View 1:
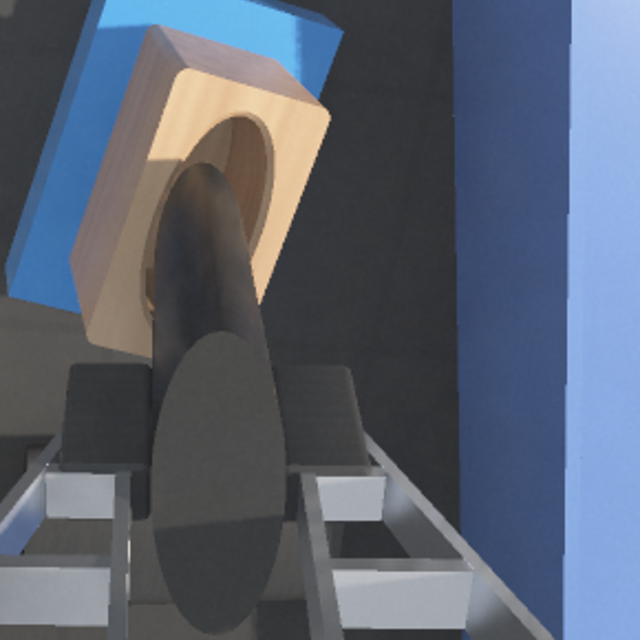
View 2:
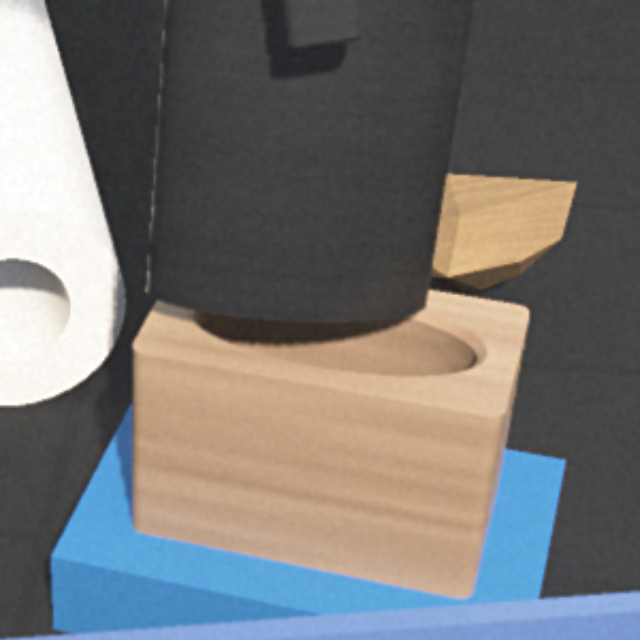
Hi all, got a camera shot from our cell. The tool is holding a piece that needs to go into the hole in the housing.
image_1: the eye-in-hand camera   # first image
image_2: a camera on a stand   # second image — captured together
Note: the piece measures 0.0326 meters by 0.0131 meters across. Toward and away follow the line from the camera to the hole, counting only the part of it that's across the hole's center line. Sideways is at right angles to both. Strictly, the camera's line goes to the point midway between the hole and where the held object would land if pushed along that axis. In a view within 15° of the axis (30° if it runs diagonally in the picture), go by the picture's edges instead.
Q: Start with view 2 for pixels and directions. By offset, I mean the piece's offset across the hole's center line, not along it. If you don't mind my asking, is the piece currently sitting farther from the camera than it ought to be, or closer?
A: farther
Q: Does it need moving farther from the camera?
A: No.
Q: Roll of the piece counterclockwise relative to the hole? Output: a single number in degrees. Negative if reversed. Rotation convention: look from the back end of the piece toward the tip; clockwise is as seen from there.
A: +18.1
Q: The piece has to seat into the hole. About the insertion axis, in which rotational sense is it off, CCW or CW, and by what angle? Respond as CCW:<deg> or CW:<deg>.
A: CCW:18.1
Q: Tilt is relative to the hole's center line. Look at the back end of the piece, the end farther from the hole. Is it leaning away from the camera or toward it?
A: Away
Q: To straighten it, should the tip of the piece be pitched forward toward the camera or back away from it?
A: The tip should be pitched back away from the camera.
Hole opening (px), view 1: (207, 227)
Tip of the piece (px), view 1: (200, 274)
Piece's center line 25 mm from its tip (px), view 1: (206, 348)
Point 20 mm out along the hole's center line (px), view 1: (237, 286)
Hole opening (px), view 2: (333, 328)
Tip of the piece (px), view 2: (286, 297)
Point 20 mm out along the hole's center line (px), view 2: (348, 176)
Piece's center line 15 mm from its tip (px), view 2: (300, 173)
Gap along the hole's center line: 3.4 mm
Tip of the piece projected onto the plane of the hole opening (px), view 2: (285, 321)
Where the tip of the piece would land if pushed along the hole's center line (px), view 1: (195, 264)
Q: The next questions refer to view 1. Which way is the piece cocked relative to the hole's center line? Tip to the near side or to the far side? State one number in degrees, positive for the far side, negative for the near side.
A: +6.9
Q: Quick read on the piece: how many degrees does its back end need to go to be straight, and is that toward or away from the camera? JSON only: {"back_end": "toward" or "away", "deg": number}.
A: {"back_end": "away", "deg": 6.9}
